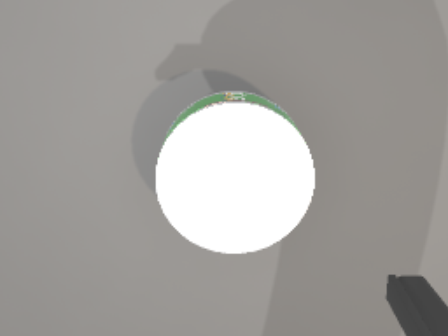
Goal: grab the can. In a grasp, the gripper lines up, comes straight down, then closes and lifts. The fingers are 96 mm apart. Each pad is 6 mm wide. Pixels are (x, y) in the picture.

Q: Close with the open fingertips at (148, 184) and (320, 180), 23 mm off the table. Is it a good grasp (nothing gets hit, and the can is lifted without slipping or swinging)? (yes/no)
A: yes
